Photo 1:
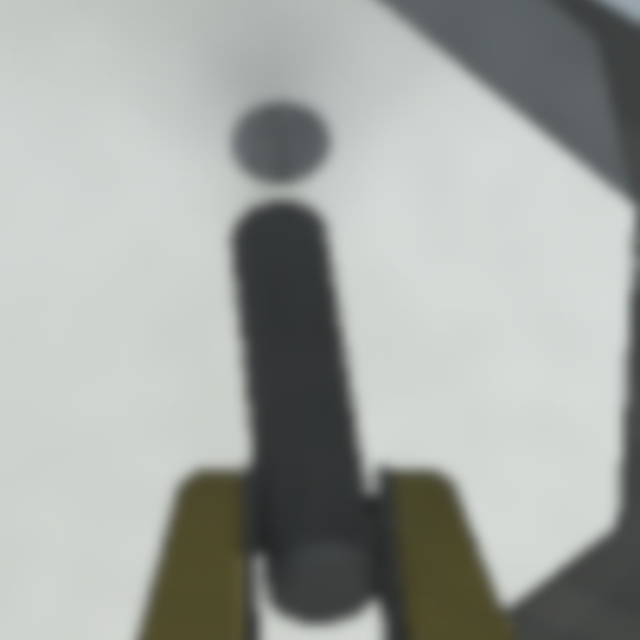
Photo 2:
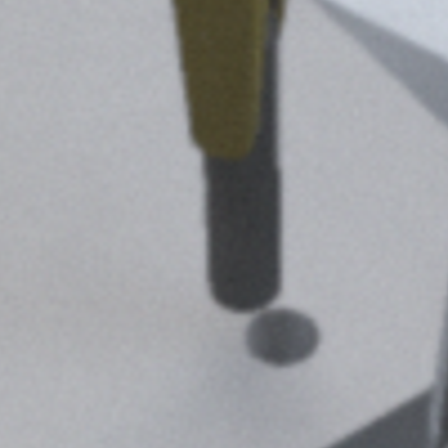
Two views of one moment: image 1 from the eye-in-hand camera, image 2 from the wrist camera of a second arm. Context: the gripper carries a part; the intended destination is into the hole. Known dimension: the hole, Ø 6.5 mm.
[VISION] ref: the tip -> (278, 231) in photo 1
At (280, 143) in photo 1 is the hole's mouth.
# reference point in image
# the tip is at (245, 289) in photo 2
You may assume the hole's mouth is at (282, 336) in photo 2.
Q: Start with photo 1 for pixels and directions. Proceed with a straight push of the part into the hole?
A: Not yet. Swing the part's tail end 2.8 degrees to the left, pivoting on its tip. Move the part 0.0032 m nearer to the camera. Then slide it straight in.

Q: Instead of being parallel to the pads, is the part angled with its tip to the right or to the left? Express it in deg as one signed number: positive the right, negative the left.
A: -2.9
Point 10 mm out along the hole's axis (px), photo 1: (284, 234)
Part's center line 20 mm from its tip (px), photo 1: (304, 437)
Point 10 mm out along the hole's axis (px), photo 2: (284, 258)
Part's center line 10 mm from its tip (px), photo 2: (243, 213)
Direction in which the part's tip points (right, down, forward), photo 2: [-0.04, 0.68, 0.73]
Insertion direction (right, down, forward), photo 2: [-0.07, 0.72, 0.69]
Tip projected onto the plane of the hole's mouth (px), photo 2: (244, 329)
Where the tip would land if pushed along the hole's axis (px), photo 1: (276, 185)

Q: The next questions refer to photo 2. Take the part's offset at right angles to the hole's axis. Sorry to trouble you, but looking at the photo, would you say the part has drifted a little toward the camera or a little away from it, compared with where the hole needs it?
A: away

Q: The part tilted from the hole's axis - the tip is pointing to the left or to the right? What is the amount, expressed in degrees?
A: 1.5 degrees right
